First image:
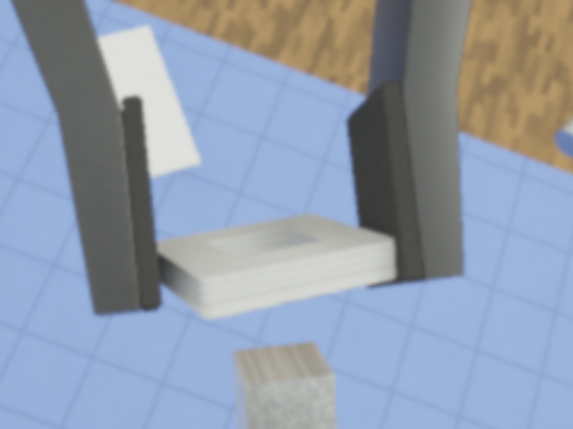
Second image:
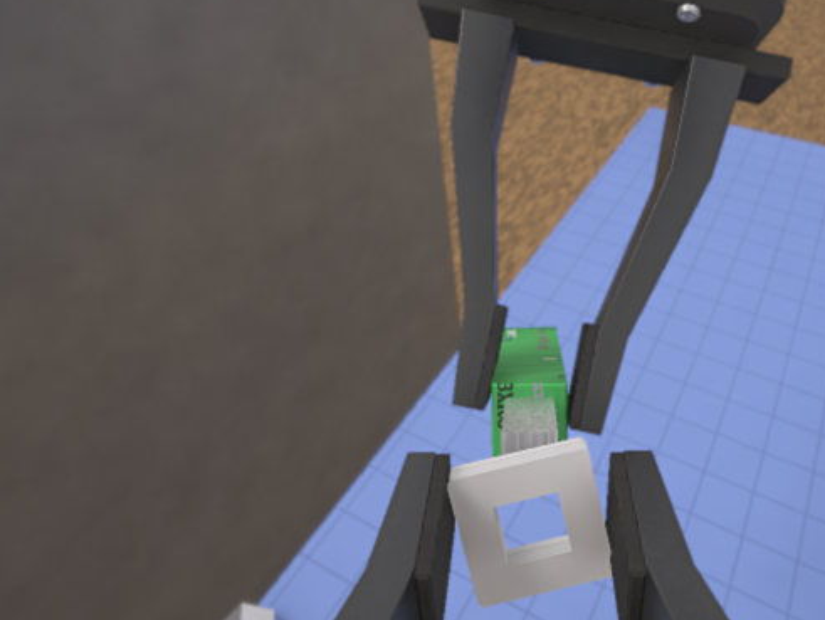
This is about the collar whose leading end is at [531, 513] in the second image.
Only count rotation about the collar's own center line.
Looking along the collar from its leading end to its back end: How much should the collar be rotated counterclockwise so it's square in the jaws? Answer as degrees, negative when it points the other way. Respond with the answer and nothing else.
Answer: +12
